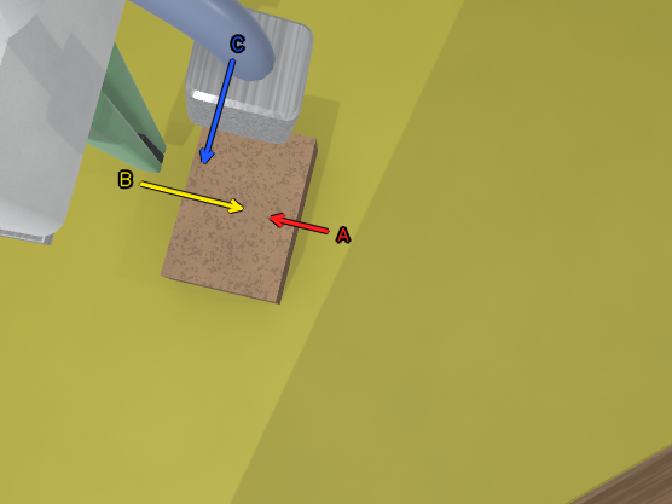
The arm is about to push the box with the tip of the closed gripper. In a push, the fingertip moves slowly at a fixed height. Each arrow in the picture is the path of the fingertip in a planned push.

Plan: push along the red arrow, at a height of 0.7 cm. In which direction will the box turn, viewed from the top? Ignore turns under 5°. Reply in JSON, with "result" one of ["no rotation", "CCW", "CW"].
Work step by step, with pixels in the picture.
The push goes from [327, 231] to [272, 218].
In the picture, it goes mostly left.
The center of mass is at [243, 209].
The push's line passes through the center of mass.
Pushing left, through the center of mass, slides it with almost no turn.
Answer: {"result": "no rotation"}
